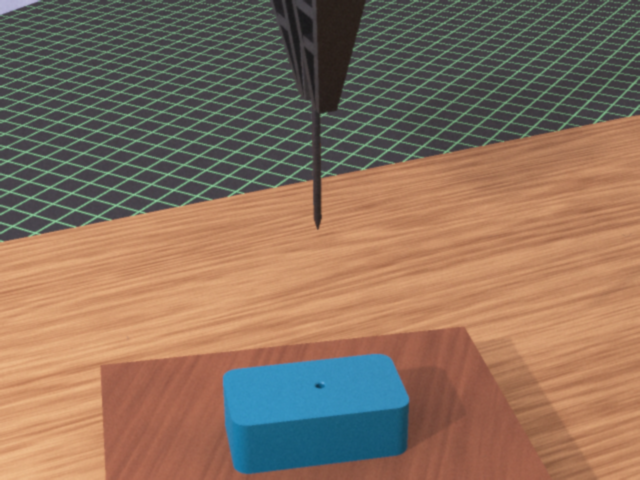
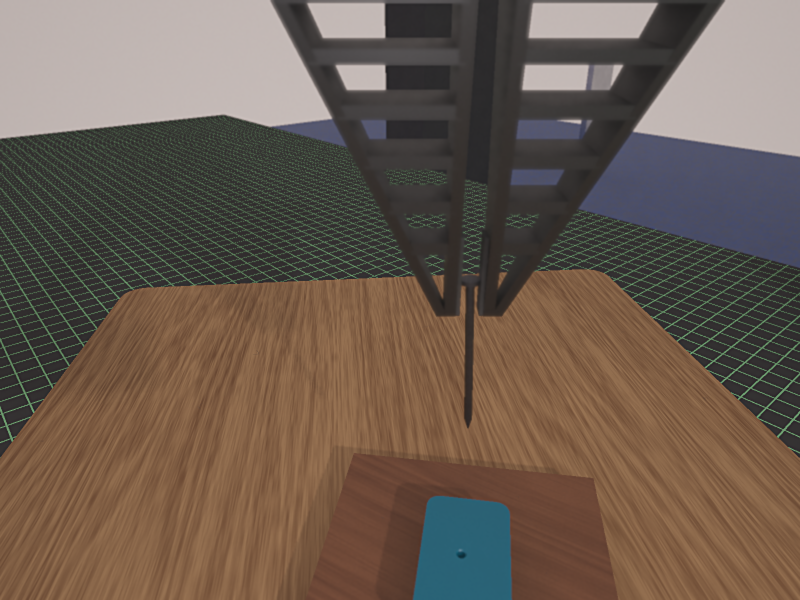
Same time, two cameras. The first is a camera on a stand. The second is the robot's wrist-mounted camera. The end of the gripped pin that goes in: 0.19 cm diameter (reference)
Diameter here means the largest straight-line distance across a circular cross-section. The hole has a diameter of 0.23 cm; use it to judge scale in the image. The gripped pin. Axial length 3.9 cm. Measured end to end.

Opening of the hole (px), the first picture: (320, 385)
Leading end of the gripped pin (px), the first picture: (317, 229)
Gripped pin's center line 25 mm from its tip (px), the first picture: (316, 128)
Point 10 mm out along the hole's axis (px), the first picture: (320, 351)
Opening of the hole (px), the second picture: (461, 553)
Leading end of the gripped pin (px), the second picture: (467, 428)
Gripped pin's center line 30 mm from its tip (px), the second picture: (469, 316)
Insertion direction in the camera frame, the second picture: [0.00, 0.90, 0.44]
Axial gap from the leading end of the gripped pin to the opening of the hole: 43.0 mm
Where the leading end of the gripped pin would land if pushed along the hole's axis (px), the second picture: (459, 554)
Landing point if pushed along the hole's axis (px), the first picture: (318, 384)
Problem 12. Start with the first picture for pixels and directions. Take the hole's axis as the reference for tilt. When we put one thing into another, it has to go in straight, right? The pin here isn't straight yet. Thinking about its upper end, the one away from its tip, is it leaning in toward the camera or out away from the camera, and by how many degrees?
Out away from the camera, 2 degrees.
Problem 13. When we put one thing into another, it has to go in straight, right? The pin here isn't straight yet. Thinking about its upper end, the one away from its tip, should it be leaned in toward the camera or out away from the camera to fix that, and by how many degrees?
In toward the camera, 2 degrees.
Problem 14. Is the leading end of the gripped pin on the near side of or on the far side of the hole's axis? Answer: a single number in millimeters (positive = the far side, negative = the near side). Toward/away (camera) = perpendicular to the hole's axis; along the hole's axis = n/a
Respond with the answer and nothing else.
0.4
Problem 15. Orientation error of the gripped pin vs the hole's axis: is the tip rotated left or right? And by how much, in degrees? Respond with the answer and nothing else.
Right, 1 deg
